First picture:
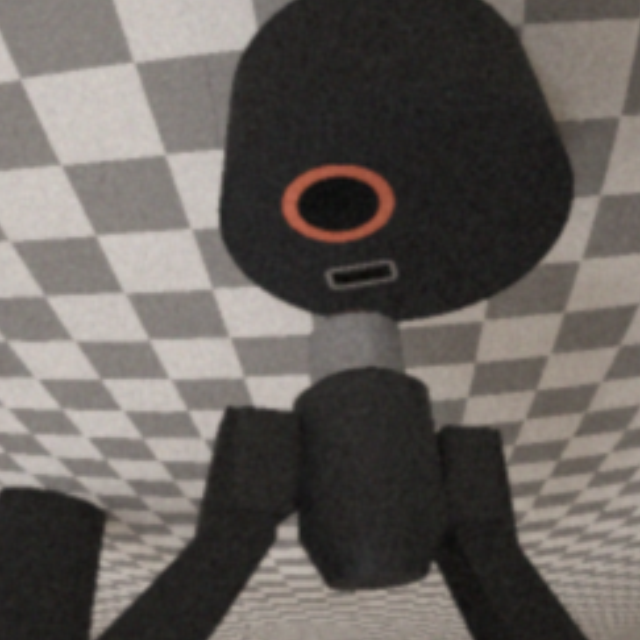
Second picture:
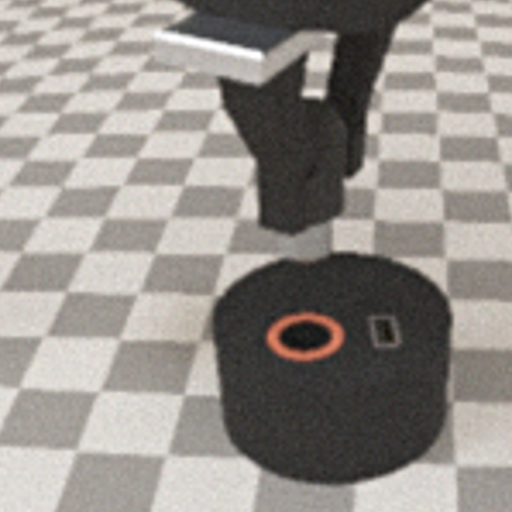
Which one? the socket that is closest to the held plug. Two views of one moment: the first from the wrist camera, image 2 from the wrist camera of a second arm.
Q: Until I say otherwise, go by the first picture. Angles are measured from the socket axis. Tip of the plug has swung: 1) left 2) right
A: 1
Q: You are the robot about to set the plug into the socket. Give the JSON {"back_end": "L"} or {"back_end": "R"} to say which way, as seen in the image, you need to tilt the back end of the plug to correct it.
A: {"back_end": "L"}
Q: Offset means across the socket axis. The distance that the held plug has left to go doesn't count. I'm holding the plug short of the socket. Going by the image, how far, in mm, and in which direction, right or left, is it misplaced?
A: 1.5 mm, right
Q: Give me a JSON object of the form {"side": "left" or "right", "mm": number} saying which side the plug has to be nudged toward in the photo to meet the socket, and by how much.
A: {"side": "left", "mm": 1.5}
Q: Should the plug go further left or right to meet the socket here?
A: left
